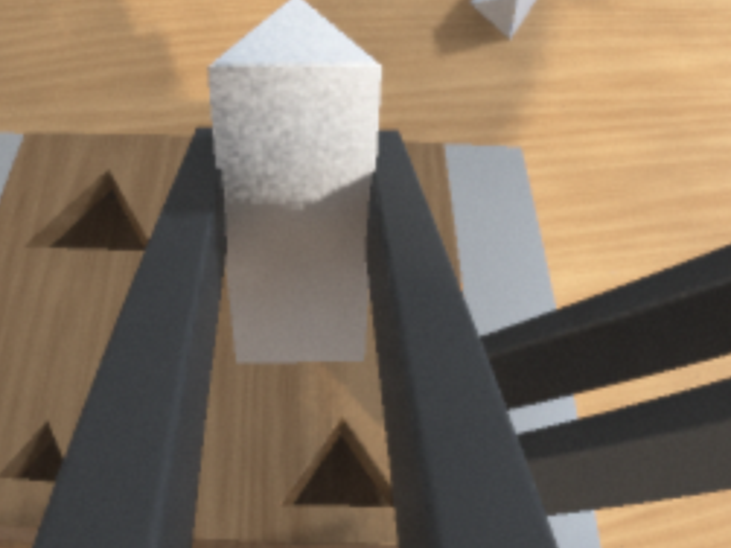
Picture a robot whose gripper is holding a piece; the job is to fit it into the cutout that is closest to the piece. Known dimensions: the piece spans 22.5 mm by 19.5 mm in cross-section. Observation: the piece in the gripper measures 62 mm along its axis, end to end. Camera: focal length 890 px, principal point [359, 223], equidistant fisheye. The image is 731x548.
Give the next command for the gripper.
Swing the piece's back end 3° nearer to the camera, pivoting on its leading end. Move the piece 9.3 mm to the right and 10.2 mm nearer to the camera. Then push it straight in.
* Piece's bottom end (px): [300, 335]
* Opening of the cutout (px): [342, 474]
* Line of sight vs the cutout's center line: 28°
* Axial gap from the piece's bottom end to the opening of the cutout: 33.0 mm
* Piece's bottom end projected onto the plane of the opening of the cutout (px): [299, 429]
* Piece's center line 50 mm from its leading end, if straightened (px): [304, 117]
